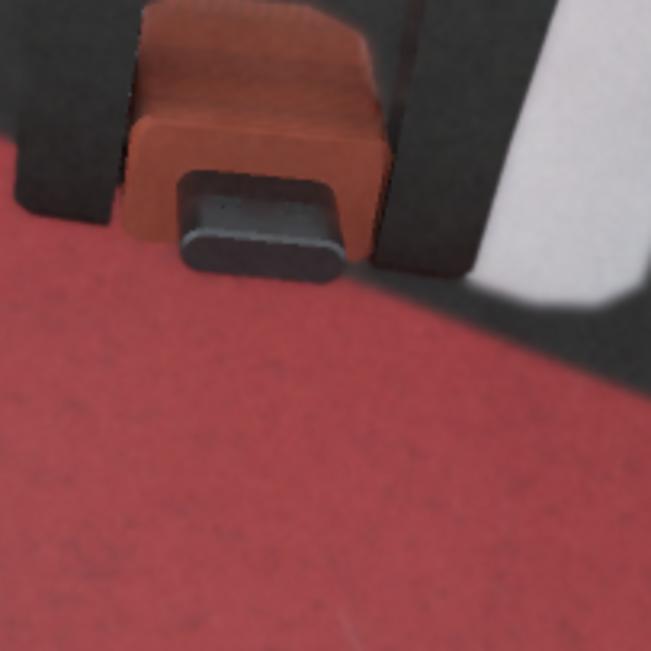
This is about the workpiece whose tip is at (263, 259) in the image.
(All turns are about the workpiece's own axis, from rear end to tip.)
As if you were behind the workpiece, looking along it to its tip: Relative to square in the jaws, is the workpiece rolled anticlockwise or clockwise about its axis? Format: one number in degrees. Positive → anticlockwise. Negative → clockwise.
-1
